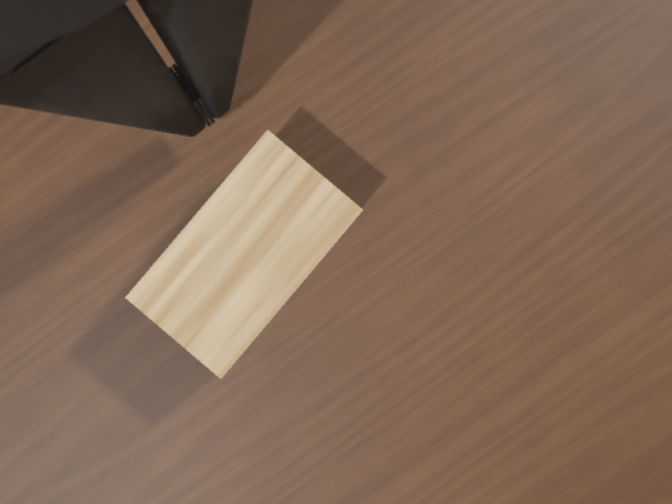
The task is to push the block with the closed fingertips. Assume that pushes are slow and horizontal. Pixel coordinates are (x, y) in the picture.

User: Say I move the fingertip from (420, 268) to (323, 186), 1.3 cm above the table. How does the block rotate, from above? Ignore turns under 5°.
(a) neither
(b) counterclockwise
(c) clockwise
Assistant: b
